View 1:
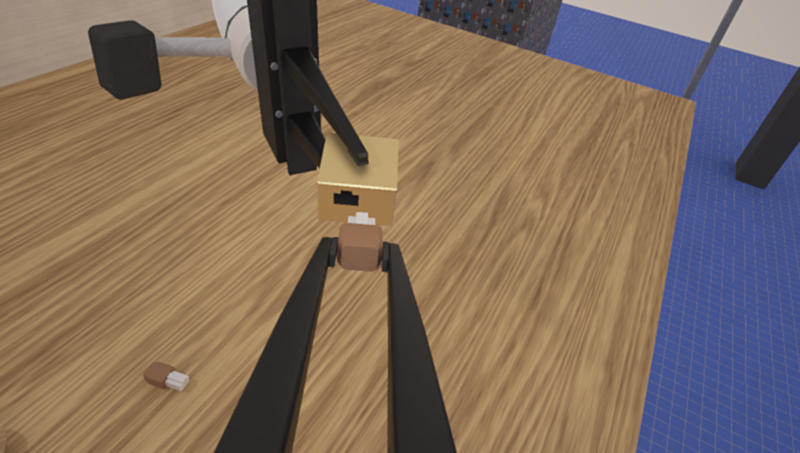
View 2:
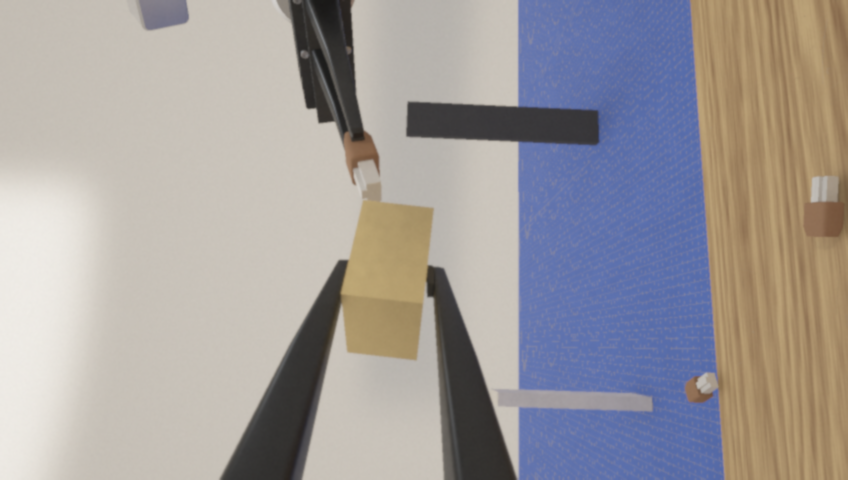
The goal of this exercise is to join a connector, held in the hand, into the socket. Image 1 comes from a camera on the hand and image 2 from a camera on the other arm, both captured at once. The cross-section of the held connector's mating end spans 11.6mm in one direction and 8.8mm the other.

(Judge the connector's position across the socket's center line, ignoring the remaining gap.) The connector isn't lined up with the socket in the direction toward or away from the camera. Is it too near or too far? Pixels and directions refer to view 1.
Too near

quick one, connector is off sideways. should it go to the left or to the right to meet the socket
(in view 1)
to the left

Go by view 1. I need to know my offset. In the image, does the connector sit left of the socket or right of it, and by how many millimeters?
Right of it, 8.2 mm

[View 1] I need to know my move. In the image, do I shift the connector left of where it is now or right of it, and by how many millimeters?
Left of it, 8.2 mm

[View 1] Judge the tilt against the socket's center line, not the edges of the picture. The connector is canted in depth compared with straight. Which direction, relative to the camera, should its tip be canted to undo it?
Toward the camera
